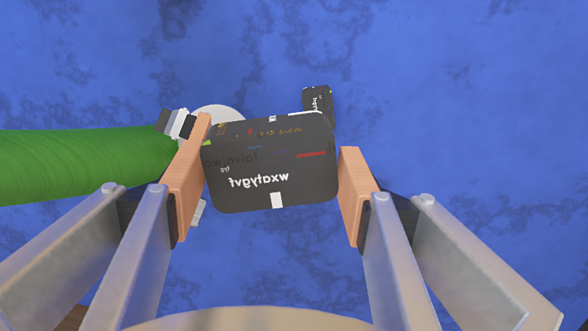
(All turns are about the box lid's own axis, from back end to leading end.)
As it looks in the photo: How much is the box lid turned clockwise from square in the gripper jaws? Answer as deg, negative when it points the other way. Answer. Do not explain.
-11
